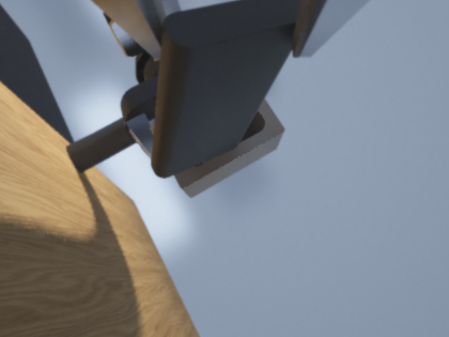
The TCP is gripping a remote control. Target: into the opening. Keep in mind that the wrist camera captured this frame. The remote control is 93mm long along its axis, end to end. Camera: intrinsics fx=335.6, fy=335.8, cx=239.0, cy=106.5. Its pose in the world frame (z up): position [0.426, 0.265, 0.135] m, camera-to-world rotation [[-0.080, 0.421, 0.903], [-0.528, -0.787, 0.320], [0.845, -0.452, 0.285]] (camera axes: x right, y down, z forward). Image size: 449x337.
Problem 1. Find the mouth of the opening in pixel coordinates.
x=224, y=137

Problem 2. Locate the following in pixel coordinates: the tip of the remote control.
x=196, y=151

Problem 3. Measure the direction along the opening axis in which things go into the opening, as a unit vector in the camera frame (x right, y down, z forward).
[-0.01, 0.38, 0.92]

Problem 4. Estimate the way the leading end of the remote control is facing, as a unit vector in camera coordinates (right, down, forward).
[-0.25, 0.53, 0.81]

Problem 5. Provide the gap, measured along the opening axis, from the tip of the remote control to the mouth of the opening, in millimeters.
9

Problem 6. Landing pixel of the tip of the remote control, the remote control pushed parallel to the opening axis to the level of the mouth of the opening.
x=198, y=155

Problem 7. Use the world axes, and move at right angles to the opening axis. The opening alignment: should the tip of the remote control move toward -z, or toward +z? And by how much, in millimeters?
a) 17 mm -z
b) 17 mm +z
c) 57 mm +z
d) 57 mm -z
b

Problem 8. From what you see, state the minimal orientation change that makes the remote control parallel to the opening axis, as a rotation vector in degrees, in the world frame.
[0, -17, 1]

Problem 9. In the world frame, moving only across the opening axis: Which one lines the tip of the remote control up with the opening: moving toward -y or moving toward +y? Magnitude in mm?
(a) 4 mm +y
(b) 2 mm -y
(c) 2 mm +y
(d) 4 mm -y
c

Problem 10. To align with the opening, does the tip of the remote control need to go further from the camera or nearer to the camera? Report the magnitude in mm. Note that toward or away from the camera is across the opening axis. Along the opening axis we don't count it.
7 mm further

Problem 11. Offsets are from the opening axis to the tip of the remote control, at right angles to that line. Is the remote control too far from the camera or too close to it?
Too close to the camera, by 7 mm.

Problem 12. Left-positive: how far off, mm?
16 mm

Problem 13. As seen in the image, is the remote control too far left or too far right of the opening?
Too far left

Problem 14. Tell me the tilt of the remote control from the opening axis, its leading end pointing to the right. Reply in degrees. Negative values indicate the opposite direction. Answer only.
-16

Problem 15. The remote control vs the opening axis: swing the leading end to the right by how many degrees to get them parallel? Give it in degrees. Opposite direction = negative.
+16

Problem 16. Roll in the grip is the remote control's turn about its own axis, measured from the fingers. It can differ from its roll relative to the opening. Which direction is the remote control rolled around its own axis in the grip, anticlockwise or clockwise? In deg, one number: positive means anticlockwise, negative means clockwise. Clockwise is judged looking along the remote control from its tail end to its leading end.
+29

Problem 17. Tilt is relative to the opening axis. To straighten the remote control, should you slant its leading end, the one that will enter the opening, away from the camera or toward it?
away

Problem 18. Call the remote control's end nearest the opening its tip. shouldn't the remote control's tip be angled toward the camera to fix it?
no

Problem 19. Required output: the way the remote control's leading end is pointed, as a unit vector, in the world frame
[0.98, -0.02, -0.22]

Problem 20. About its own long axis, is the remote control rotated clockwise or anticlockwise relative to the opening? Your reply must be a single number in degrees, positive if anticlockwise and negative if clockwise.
-1
